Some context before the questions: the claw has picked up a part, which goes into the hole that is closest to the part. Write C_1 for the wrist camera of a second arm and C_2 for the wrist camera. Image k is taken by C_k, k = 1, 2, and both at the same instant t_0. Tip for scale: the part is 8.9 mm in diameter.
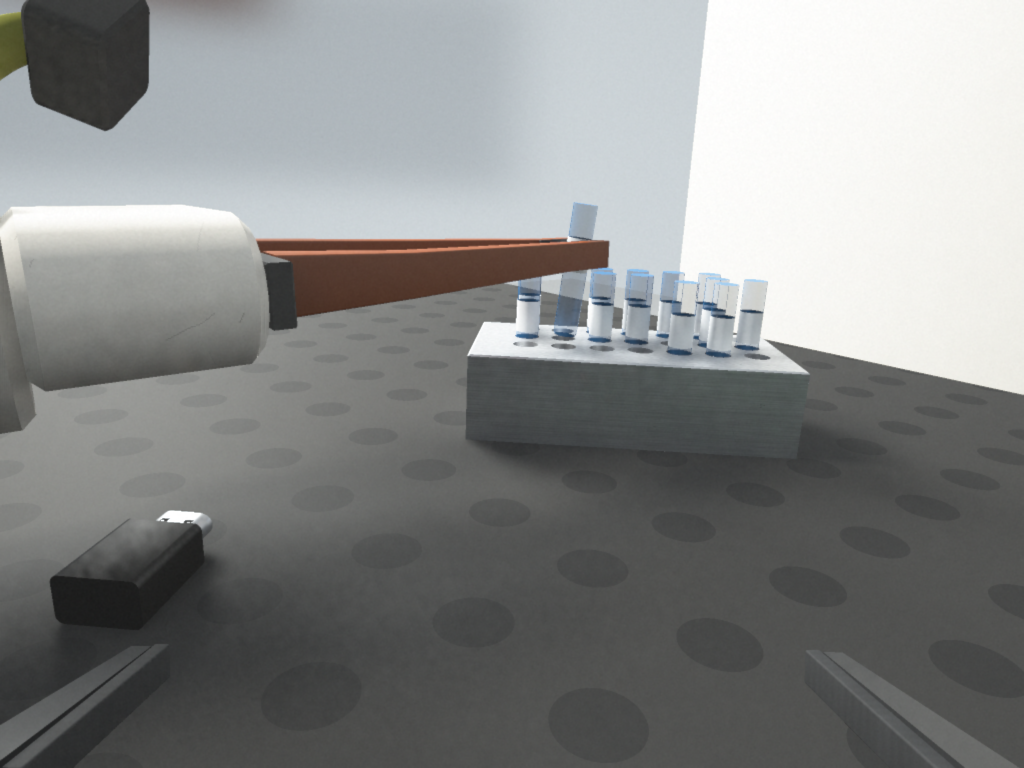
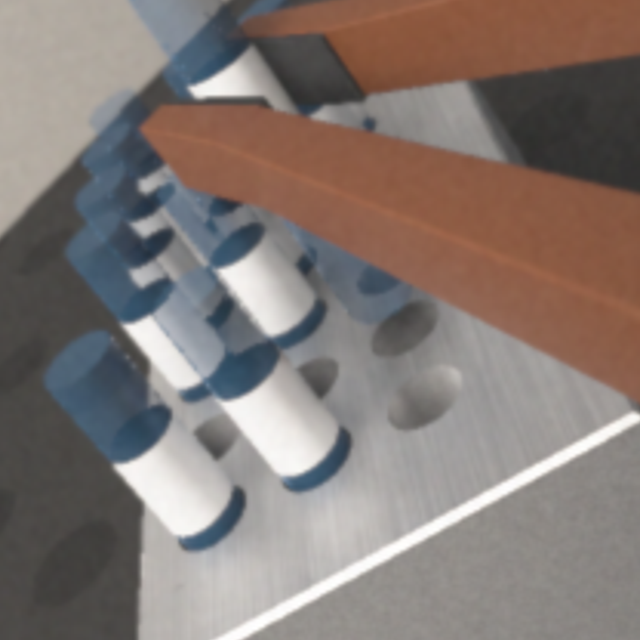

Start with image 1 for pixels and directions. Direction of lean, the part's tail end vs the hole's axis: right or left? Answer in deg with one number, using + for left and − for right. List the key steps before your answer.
Tip at [564, 334]
30 mm back along its center line: [577, 255]
If it were straight, that would be at [569, 254]
The difference has a component of 7.9 px right
At about 2.72 px/mm, that's 7.9 / 2.72 = 2.9 mm
Its tail end leans asin(2.9 / 30) = 6° that way, so its tip points left
Final answer: -6
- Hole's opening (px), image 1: [563, 346]
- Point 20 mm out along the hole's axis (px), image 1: [567, 294]
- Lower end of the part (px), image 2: [384, 302]
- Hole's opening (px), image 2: [404, 328]
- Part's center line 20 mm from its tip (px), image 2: [296, 174]
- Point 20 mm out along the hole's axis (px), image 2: [318, 209]
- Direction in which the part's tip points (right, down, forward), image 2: [0.55, 0.79, 0.26]
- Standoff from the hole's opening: 4.6 mm
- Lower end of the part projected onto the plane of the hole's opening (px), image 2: [403, 328]
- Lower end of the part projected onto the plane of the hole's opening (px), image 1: [563, 346]
